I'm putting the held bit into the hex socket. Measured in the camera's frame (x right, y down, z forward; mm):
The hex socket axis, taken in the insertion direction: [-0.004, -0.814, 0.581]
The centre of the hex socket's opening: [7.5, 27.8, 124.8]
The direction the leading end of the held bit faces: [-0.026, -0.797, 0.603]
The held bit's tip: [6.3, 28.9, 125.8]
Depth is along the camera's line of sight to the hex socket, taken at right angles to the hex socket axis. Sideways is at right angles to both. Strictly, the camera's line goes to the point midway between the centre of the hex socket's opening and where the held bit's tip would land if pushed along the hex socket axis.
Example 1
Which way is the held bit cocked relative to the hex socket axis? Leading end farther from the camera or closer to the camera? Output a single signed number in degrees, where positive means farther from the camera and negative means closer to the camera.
2

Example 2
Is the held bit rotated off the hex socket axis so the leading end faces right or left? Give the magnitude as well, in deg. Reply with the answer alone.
1° left

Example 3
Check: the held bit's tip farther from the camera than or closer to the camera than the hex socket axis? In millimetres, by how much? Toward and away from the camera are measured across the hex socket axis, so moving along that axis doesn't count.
1.4 mm farther

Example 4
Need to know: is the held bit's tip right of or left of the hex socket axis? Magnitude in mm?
1.3 mm left
